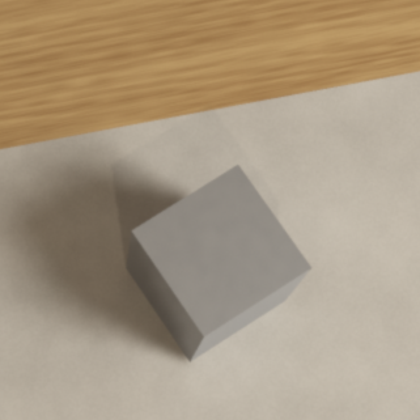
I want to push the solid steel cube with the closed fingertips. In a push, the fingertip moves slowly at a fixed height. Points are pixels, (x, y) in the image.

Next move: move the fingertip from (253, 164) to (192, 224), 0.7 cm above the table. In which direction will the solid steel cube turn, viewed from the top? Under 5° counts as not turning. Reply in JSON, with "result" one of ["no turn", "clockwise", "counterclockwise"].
{"result": "counterclockwise"}
